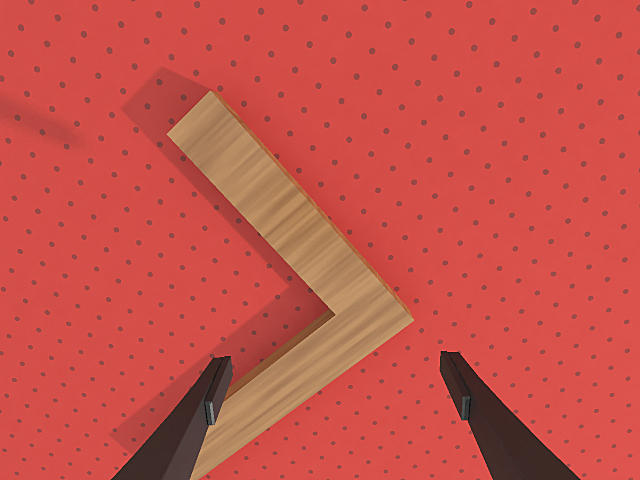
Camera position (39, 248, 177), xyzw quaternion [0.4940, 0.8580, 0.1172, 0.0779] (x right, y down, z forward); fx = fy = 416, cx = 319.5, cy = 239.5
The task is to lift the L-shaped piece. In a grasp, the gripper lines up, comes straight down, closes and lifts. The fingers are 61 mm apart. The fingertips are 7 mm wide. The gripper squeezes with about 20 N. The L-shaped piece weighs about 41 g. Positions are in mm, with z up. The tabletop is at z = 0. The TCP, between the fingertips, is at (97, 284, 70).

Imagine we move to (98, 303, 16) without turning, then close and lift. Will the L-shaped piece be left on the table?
Yes
